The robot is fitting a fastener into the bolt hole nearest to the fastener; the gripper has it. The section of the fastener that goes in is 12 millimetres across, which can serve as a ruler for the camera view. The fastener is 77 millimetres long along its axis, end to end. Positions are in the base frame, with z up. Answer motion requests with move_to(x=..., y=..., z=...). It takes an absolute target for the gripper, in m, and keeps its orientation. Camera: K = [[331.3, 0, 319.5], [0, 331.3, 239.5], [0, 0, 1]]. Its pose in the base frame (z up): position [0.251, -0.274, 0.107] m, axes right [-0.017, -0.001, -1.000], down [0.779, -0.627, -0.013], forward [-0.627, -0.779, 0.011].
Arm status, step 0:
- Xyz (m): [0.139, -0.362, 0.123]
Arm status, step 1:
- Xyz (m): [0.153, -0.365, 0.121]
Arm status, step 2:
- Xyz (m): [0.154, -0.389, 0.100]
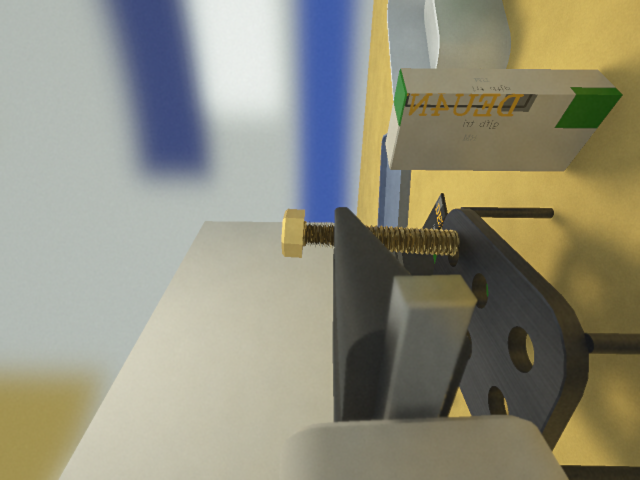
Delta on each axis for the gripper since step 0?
[0.015, -0.027, -0.023]
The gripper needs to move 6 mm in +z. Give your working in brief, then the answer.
Now at [0.154, -0.389, 0.100]
Move by [0.000, 0.000, 0.006]
x: 0.154 + 0.000 = 0.154
y: -0.389 + 0.000 = -0.389
z: 0.100 + 0.006 = 0.106
Final answer: move_to(x=0.154, y=-0.389, z=0.106)
